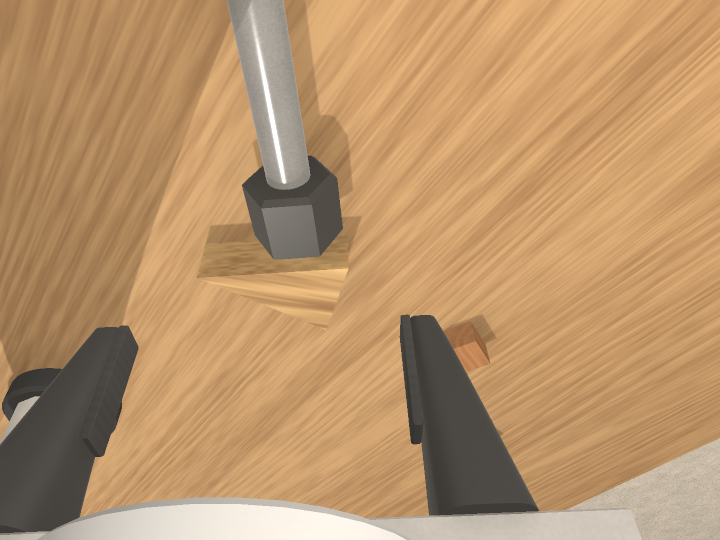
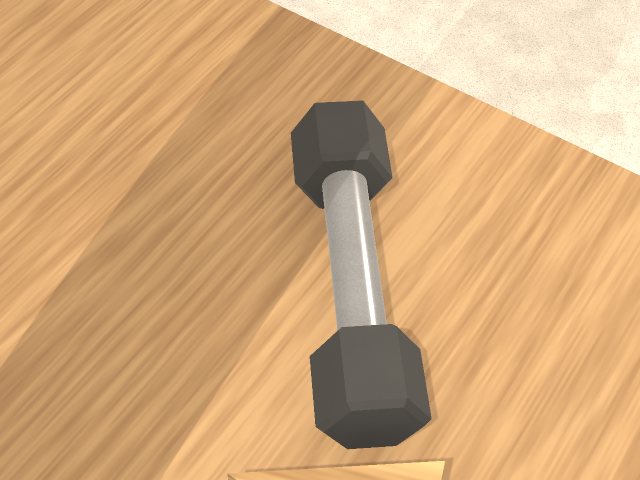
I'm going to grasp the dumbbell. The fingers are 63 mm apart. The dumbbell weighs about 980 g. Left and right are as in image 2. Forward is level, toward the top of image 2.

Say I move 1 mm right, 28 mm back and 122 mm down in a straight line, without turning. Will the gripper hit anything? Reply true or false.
false
